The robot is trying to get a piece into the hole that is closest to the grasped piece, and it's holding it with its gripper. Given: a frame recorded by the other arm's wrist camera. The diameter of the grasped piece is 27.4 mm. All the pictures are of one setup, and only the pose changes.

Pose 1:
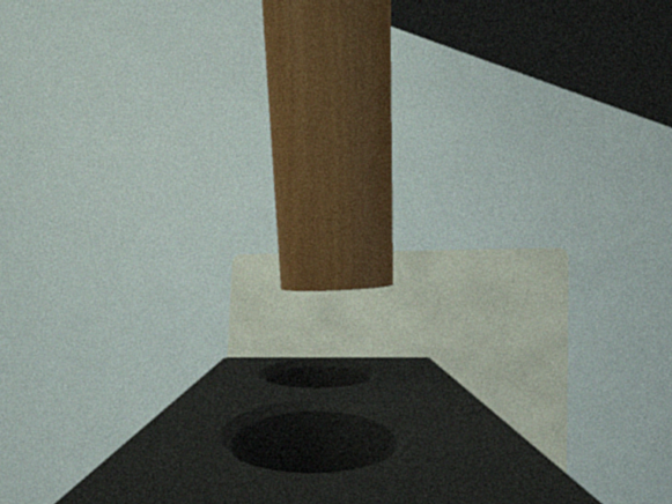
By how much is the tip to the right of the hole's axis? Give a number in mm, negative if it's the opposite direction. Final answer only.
4.7
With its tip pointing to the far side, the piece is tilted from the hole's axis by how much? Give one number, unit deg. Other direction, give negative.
1
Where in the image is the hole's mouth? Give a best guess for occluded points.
[318, 371]
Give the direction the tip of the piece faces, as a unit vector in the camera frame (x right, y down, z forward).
[0.04, 0.98, 0.21]

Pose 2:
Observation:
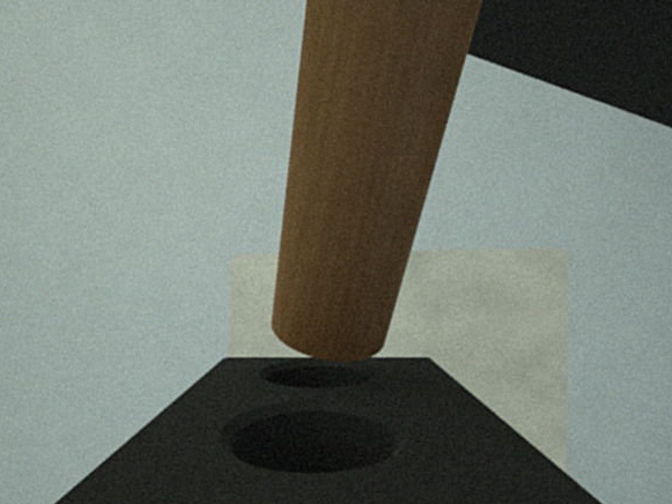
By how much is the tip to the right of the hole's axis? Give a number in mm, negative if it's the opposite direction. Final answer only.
2.6
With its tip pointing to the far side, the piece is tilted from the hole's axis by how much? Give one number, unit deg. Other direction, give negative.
22
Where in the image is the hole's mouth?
[318, 371]
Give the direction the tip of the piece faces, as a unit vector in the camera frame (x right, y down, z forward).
[-0.17, 0.84, 0.52]

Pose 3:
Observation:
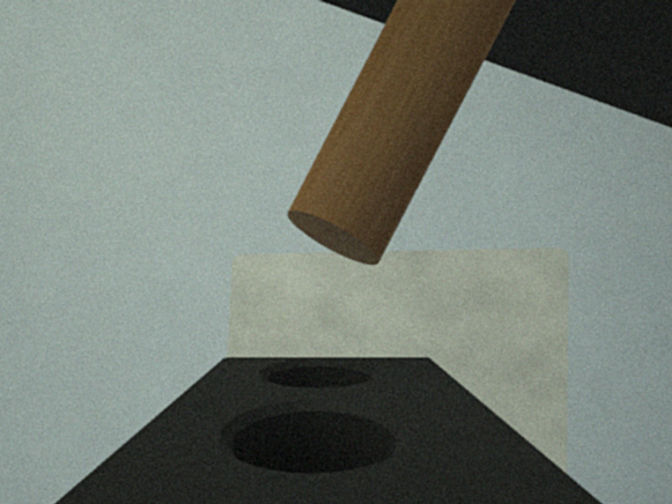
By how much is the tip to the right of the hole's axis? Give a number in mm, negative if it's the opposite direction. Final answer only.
3.9
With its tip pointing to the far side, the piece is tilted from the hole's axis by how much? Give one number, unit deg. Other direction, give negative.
-10
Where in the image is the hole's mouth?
[318, 371]
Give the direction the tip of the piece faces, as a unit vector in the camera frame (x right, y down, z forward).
[-0.46, 0.89, 0.01]

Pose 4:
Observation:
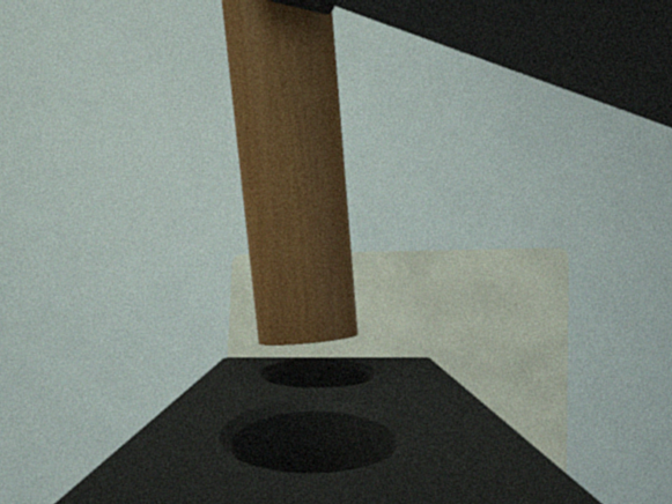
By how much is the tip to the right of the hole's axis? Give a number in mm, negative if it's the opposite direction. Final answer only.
-2.6
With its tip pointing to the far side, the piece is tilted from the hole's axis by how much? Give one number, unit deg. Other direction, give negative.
-4
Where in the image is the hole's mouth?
[318, 371]
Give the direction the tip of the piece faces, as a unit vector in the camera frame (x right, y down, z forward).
[0.09, 0.99, 0.12]

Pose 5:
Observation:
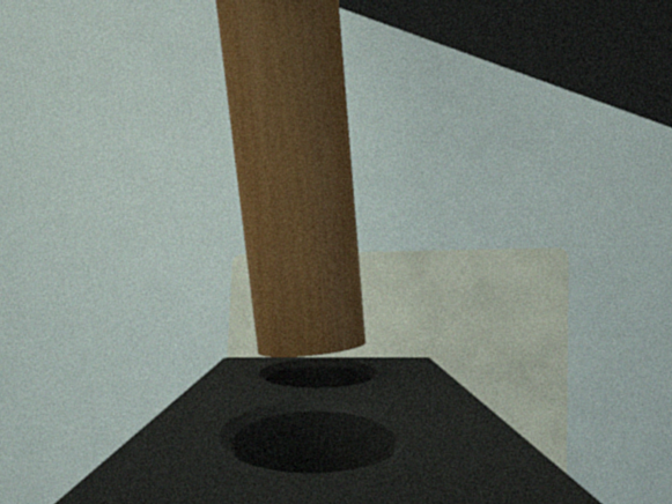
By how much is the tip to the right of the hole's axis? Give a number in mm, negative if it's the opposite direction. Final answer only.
-1.6
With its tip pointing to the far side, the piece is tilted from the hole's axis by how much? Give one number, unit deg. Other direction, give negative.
-2
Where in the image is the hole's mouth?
[318, 371]
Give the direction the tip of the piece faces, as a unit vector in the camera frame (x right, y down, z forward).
[0.09, 0.98, 0.15]

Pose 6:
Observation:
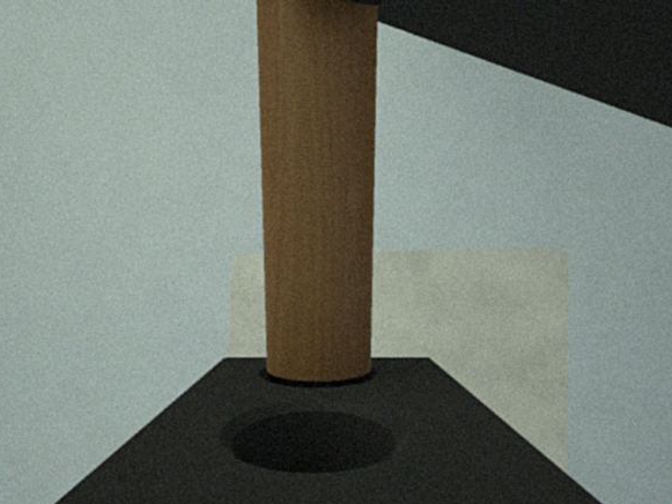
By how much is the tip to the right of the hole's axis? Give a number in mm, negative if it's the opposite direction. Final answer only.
0.1
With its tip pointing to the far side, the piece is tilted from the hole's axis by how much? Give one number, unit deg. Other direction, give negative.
0
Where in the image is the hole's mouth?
[318, 371]
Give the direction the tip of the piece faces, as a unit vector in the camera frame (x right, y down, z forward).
[0.00, 0.98, 0.18]

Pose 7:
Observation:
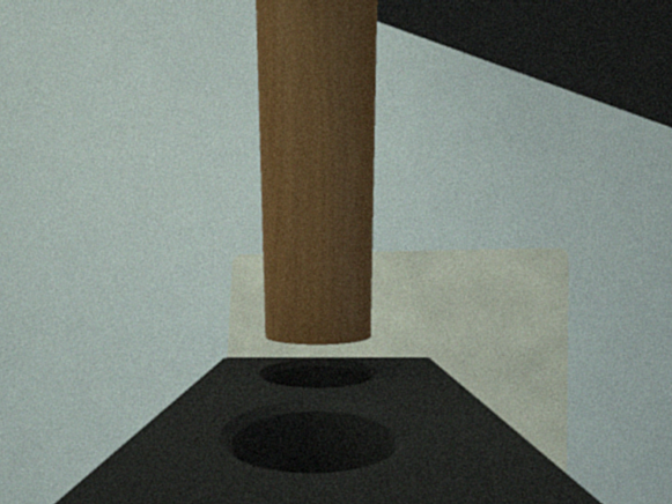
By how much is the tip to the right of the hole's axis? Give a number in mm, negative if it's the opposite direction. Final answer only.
0.0
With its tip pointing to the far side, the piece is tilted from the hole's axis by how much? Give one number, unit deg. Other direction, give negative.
0
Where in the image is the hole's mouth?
[318, 371]
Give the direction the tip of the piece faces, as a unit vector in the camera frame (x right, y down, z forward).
[0.00, 0.98, 0.18]

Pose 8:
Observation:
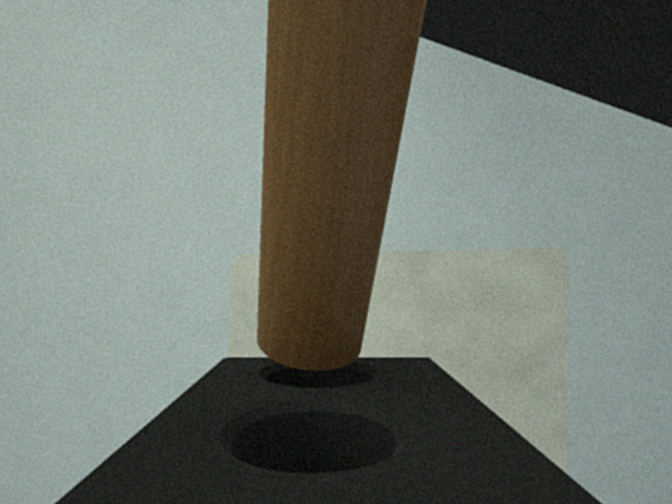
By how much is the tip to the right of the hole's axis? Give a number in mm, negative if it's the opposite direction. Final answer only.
-2.3
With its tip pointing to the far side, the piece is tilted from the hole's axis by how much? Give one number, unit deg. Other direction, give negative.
21
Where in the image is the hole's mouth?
[318, 371]
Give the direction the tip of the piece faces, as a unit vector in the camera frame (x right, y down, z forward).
[-0.12, 0.85, 0.51]
